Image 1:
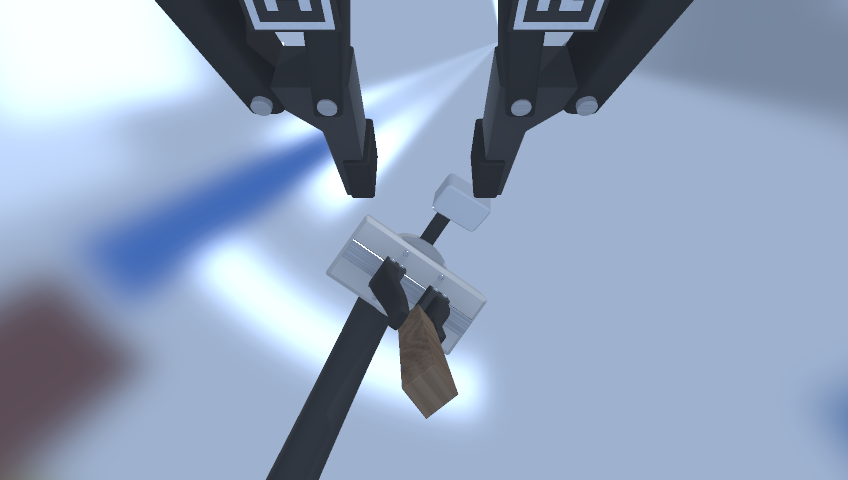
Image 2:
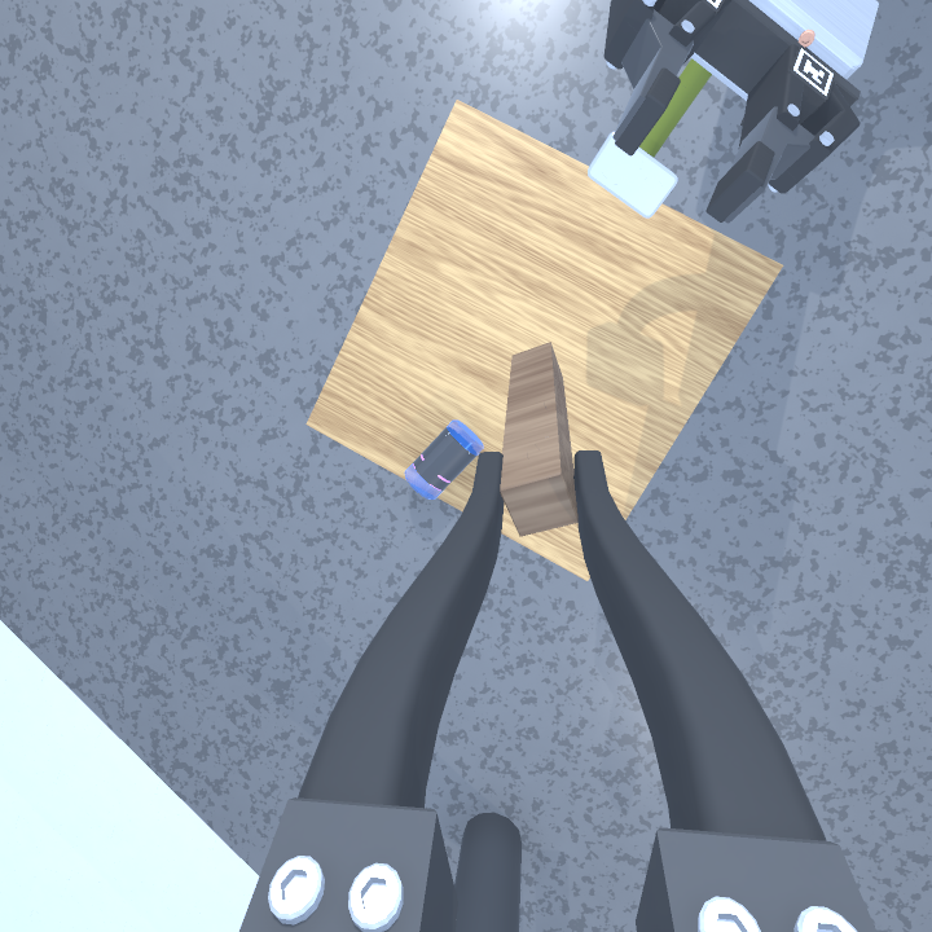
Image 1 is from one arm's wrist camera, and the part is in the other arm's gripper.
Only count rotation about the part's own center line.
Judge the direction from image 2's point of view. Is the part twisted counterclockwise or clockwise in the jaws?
Counterclockwise
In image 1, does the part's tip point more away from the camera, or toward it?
Toward
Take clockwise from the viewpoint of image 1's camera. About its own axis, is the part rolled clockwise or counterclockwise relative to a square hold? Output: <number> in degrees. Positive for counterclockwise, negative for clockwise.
-18
